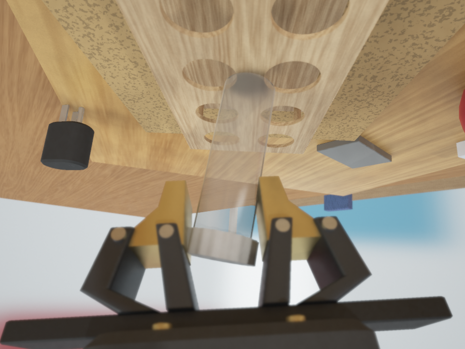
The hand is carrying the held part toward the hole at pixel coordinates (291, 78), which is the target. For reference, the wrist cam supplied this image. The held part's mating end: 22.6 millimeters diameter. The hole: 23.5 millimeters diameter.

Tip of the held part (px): [250, 87]
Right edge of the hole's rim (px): [320, 78]
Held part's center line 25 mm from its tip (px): [240, 138]
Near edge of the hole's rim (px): [294, 61]
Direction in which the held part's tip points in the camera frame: [0.18, -0.94, 0.29]
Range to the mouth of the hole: 13.6 cm
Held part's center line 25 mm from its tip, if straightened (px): [247, 140]
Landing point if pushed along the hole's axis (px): [250, 84]

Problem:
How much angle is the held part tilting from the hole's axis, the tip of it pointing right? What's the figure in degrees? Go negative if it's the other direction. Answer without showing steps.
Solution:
6

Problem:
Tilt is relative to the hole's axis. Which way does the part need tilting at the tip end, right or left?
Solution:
Left

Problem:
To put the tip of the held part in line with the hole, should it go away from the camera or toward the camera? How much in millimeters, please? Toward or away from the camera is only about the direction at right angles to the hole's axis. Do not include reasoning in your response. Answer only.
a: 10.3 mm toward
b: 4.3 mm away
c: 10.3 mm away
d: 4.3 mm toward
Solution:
d

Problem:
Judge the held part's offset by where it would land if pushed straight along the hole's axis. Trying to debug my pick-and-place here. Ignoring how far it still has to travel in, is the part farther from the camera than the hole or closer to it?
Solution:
Farther

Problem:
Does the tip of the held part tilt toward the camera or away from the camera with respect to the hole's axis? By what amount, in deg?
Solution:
Away, 4 degrees

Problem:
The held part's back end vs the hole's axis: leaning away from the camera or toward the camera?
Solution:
Toward
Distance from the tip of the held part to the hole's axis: 18.3 mm
